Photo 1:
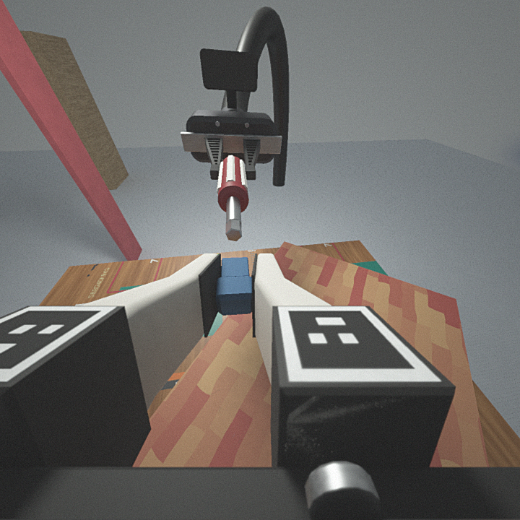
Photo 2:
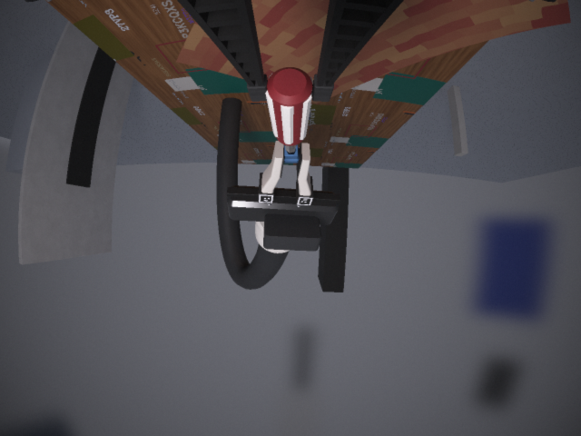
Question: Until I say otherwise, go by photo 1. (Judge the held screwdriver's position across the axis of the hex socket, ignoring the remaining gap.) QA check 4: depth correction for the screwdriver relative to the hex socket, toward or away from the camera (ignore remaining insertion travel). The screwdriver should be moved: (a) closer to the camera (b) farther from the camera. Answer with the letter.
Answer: b
